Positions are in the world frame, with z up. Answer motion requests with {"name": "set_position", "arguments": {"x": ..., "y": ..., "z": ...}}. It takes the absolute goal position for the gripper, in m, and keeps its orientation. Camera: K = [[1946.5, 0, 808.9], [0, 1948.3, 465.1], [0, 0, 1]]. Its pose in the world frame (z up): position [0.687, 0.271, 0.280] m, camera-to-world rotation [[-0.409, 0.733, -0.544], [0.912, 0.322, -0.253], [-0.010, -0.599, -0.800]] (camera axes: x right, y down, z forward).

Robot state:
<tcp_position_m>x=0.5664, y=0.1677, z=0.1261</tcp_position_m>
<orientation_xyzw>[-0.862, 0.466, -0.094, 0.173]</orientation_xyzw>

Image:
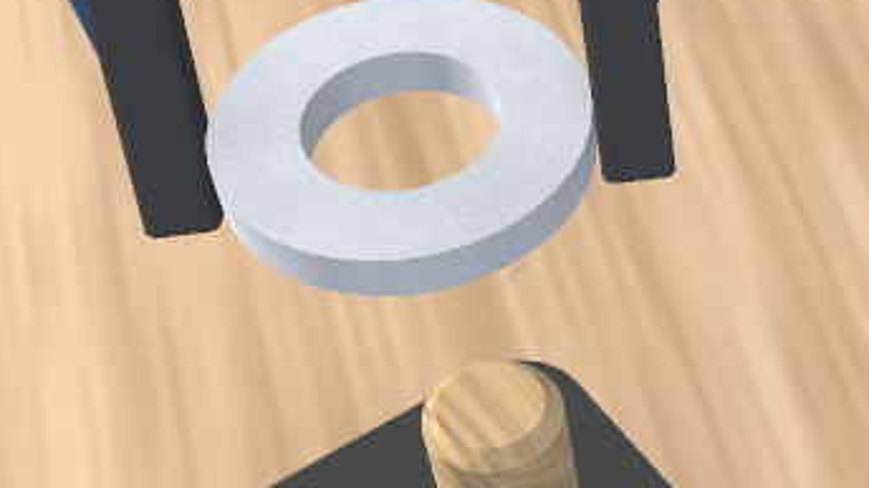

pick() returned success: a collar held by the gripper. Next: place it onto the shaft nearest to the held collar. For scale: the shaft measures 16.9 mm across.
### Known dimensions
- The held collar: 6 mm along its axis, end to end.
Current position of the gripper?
x=0.5664, y=0.1677, z=0.1261
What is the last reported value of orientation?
[-0.862, 0.466, -0.094, 0.173]
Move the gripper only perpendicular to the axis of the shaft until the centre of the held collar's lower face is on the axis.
{"name": "set_position", "arguments": {"x": 0.5749, "y": 0.1782, "z": 0.1261}}
